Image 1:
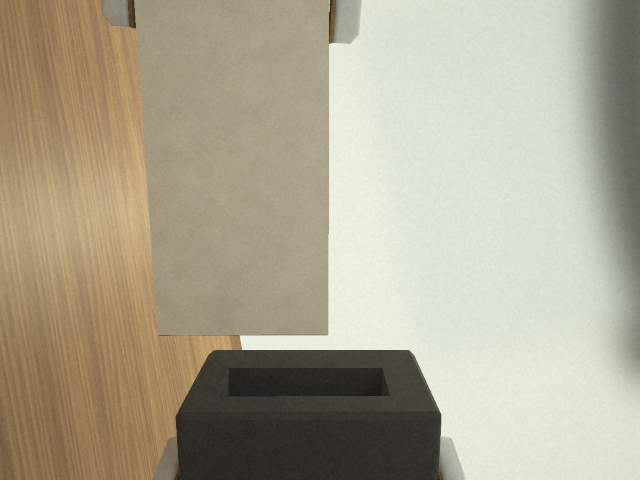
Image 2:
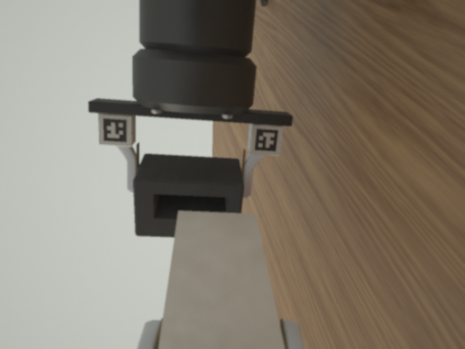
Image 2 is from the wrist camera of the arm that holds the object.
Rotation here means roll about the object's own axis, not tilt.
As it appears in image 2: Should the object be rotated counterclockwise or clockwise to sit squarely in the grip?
counterclockwise
